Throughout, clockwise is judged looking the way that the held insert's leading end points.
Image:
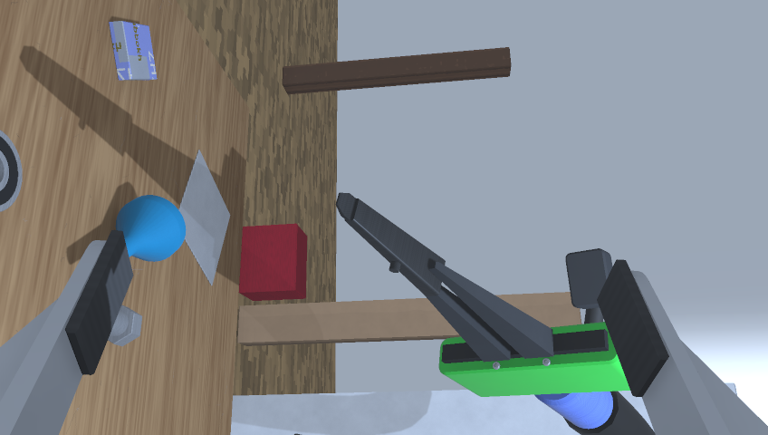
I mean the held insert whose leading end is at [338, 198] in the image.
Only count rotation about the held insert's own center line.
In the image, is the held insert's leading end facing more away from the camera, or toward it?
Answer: toward
